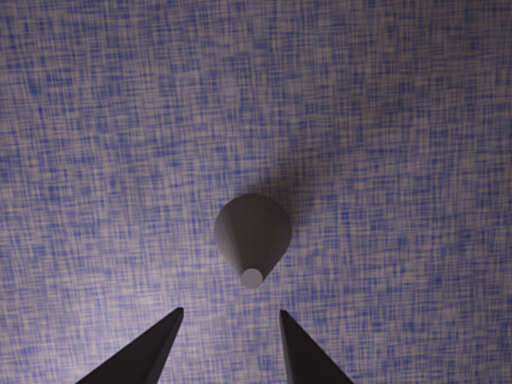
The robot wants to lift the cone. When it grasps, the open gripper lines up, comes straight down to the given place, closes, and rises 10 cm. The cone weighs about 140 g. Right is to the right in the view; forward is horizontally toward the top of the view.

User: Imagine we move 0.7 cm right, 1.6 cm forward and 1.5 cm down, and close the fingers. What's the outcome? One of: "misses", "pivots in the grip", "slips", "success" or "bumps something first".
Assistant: success

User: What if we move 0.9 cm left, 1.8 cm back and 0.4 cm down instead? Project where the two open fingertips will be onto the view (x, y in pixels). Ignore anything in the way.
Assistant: (170, 339) and (262, 342)

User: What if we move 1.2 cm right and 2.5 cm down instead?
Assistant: (212, 290) and (294, 292)

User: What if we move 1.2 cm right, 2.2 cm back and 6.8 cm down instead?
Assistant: (221, 292) and (287, 294)

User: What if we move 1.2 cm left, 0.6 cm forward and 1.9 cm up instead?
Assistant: (149, 321) and (258, 324)

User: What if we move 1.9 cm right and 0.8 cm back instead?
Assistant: (219, 326) and (314, 328)

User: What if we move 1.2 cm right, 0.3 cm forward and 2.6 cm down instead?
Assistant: (212, 286) and (294, 288)

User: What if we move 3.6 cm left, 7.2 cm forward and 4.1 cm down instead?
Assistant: (139, 172) and (219, 175)
